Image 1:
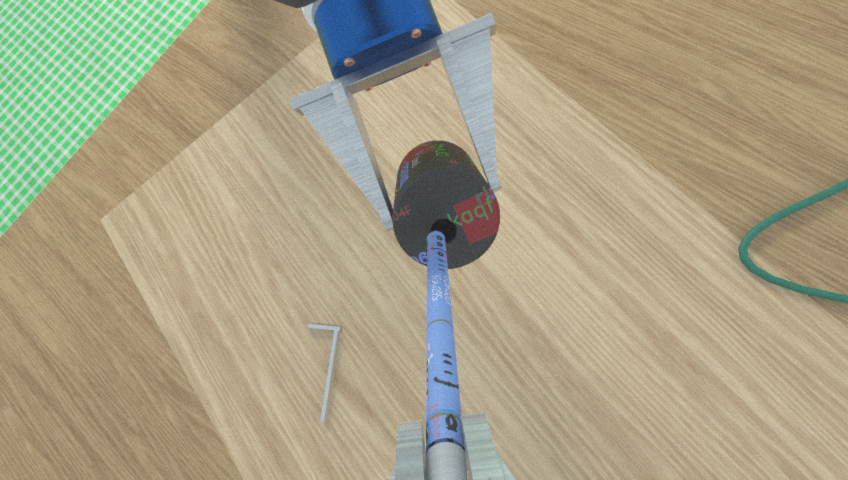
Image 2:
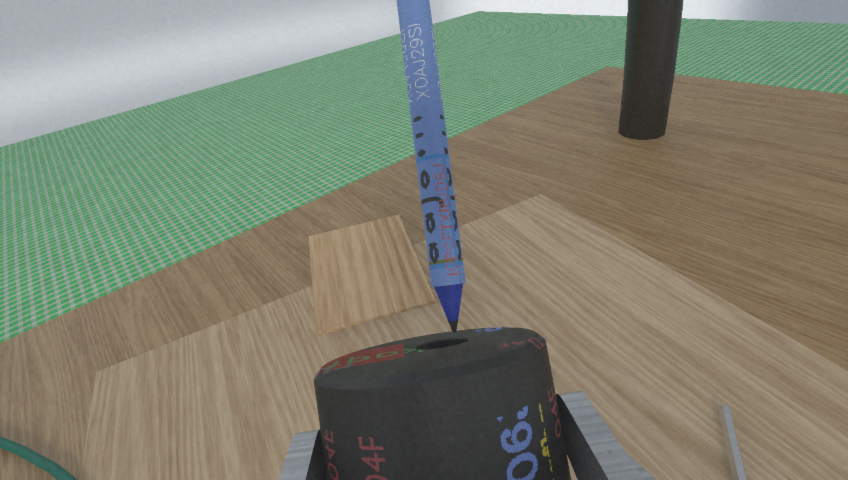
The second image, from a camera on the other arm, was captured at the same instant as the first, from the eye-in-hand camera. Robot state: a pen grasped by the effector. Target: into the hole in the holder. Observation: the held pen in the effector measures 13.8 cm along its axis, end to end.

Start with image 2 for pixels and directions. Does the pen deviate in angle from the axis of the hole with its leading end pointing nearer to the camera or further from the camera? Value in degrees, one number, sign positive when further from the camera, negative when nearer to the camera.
-0.2
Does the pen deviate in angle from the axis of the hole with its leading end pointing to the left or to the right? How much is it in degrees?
left, 2.3°
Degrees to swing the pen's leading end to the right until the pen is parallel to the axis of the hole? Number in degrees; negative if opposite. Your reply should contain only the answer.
2.3
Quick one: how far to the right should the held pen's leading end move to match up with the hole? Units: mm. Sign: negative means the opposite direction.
-3.2
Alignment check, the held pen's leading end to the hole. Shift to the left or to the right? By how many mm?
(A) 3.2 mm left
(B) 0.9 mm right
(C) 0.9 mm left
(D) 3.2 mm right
A
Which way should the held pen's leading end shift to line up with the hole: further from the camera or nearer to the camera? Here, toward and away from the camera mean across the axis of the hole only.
further
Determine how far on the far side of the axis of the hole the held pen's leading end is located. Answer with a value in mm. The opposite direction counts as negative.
-2.4
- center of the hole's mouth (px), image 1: (443, 231)
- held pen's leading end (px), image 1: (435, 230)
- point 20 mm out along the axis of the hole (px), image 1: (447, 247)
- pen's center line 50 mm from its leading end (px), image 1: (437, 281)
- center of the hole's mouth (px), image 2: (441, 343)
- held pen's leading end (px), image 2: (454, 332)
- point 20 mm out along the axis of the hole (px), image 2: (427, 256)
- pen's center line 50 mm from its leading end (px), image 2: (427, 114)
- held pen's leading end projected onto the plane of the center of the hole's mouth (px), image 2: (456, 342)
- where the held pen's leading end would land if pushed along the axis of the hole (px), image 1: (435, 229)
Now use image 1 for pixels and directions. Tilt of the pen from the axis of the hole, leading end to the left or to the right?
right
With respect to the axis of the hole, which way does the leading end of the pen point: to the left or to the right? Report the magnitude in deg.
right, 2.3°
